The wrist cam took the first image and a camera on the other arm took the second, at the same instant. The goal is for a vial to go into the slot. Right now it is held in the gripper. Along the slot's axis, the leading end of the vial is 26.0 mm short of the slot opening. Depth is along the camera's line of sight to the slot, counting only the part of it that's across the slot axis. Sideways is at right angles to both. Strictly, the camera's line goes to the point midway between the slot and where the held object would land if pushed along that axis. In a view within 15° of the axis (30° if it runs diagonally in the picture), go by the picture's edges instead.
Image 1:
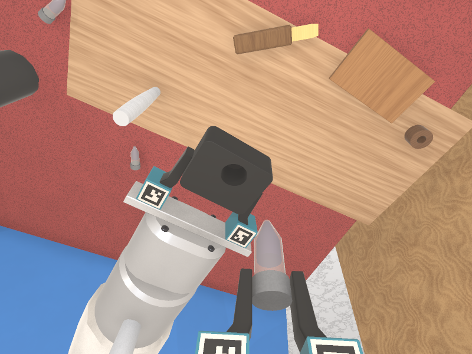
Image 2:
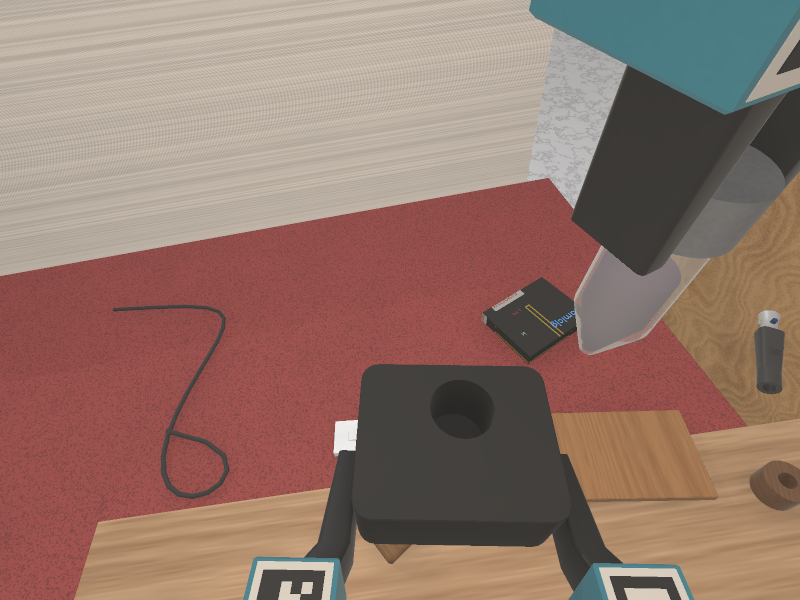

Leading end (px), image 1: x=266, y=221
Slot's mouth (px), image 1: x=233, y=175
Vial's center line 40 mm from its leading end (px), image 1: x=271, y=294
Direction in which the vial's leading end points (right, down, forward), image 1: [0.05, -0.62, 0.78]
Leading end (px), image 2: x=587, y=347
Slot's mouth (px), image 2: x=462, y=407
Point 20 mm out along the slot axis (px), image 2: x=472, y=362
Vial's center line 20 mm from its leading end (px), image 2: x=631, y=281
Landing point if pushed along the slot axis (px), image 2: x=553, y=409
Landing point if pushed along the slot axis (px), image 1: x=264, y=191
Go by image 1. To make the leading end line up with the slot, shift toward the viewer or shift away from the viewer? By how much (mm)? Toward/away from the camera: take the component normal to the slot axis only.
Toward, 12.0 mm
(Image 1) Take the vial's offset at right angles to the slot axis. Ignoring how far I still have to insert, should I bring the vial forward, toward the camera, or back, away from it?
I should bring it forward.
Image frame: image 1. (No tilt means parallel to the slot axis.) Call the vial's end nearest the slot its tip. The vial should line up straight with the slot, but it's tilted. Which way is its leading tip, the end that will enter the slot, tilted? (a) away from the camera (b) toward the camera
b
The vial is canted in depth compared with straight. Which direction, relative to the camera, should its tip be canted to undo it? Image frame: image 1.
Away from the camera
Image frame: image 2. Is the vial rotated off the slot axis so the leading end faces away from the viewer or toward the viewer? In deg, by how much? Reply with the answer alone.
Away, 1.1°
